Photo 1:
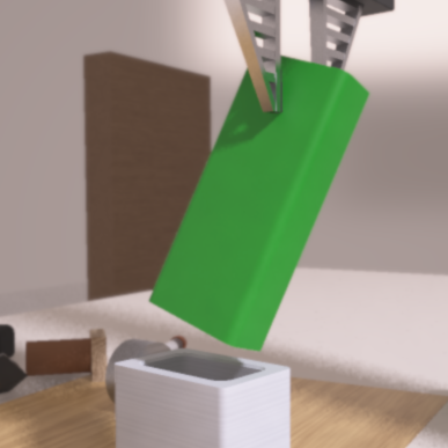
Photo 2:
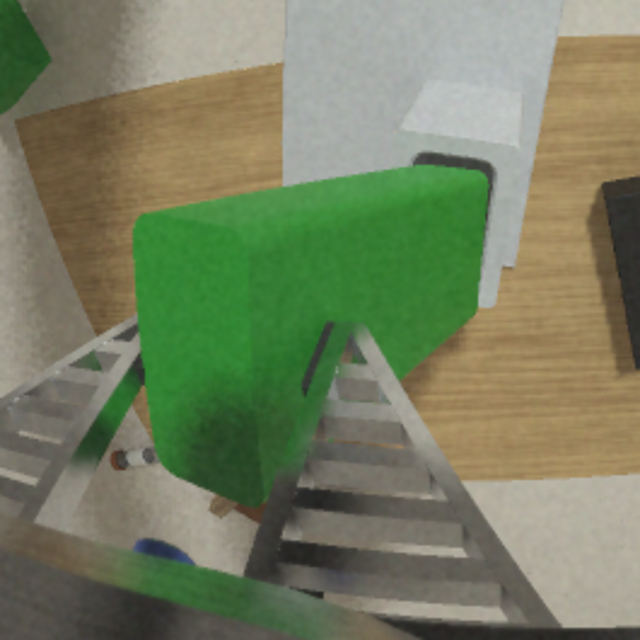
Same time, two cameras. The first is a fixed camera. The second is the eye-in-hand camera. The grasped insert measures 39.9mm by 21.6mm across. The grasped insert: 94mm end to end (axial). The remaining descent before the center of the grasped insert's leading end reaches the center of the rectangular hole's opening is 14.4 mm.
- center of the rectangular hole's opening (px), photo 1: [200, 365]
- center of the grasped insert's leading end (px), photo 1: [203, 325]
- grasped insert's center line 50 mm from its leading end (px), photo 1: [260, 191]
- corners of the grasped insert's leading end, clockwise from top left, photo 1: [144, 299], [181, 307], [264, 352], [230, 346]
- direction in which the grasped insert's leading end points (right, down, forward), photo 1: [-0.39, 0.92, 0.01]
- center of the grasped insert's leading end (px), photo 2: [444, 242]
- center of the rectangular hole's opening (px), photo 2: [446, 224]
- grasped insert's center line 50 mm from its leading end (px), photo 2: [349, 288]
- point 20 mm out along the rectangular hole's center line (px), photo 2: [437, 260]
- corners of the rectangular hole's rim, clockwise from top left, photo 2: [413, 152], [496, 164], [477, 289], [403, 279]
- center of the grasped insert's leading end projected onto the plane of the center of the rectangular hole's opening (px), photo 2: [450, 217]
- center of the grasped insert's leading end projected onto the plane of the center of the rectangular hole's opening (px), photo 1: [204, 367]
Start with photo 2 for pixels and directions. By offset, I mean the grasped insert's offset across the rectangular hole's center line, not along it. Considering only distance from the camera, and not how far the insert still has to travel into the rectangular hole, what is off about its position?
It is too close to the camera
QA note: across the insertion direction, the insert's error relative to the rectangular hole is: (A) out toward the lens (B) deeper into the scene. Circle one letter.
A
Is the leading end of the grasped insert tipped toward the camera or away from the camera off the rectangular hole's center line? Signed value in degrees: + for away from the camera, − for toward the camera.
15
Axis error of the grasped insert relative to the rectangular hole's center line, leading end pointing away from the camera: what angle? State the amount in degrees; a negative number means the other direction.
15
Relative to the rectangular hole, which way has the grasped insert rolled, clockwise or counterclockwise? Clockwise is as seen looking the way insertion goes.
counterclockwise
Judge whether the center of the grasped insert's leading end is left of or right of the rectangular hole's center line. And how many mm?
right, 0.5 mm
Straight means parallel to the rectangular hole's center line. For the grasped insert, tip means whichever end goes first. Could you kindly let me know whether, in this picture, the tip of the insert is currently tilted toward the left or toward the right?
The tip is tilted toward the right.
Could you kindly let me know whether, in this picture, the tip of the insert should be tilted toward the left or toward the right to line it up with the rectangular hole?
The tip should be tilted toward the left.
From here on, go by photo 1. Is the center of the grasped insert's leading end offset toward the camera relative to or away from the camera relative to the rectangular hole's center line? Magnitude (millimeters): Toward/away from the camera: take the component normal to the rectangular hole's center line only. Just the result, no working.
toward, 2.2 mm
